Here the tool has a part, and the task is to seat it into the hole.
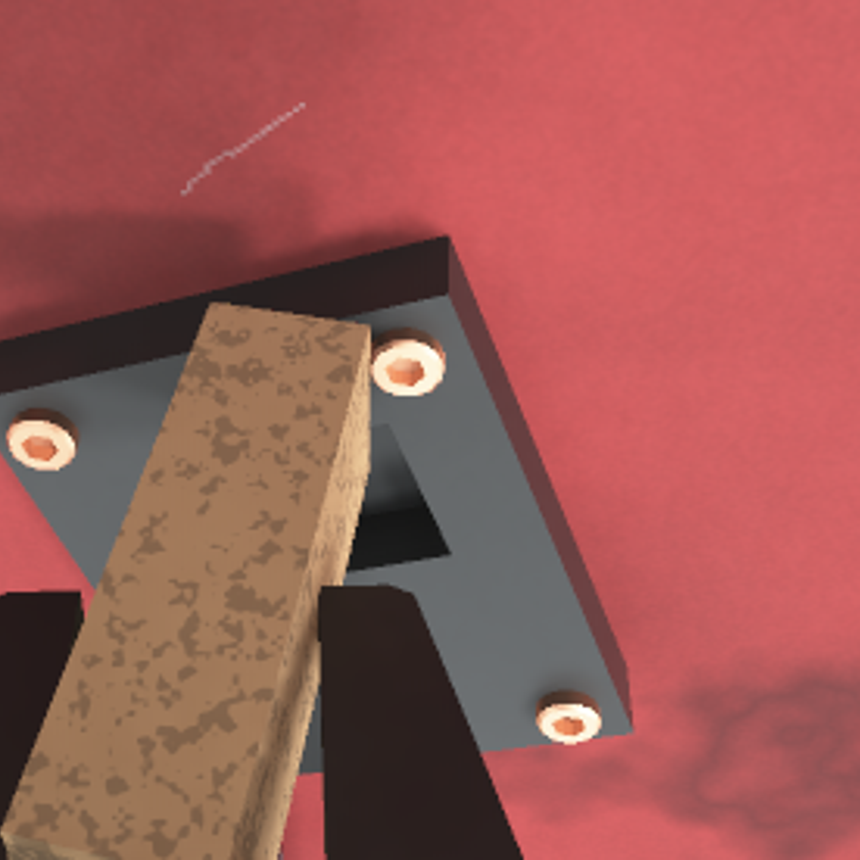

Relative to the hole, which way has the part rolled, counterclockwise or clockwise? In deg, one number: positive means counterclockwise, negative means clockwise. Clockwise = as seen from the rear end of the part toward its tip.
-20
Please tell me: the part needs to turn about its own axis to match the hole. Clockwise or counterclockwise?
Counterclockwise
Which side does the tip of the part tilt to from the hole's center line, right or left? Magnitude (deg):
Right, 7 degrees
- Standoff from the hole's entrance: 3.8 mm
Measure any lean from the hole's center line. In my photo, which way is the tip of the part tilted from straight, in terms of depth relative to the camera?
Toward the camera
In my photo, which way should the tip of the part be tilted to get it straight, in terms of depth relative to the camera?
Away from the camera
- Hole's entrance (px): [351, 504]
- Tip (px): [293, 385]
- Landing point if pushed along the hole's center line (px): [298, 353]
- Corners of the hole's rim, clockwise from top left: [246, 451], [388, 423], [451, 555], [317, 577]
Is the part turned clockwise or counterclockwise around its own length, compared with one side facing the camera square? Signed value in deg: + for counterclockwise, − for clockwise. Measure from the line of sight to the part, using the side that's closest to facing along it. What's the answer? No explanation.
13
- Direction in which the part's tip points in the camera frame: [0.23, -0.59, 0.78]
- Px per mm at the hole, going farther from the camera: 7.3
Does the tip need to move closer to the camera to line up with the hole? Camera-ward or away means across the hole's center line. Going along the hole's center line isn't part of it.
No
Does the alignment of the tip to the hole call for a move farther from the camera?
Yes
